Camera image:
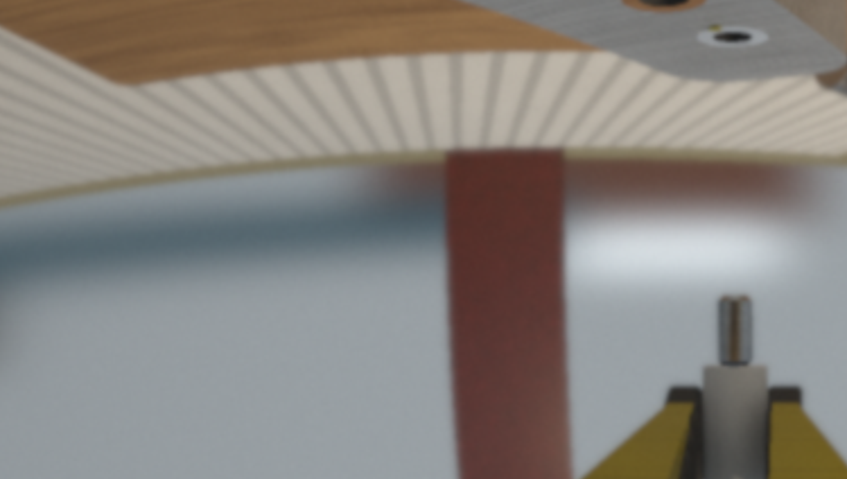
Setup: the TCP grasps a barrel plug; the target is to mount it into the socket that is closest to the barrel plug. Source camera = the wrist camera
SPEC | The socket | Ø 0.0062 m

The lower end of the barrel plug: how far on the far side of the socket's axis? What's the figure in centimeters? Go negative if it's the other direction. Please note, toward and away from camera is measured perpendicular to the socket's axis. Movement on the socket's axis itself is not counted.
0.21
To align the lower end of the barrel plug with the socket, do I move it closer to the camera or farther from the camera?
Closer
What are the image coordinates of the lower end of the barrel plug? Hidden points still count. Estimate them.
(734, 295)
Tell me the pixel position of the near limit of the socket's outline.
(732, 31)
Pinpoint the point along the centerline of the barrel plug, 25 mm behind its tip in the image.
(735, 455)
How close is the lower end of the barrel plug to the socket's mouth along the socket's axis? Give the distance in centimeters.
4.06 cm
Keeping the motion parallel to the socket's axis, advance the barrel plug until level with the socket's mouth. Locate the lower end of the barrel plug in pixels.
(734, 40)
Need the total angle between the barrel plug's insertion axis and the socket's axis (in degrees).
3 degrees
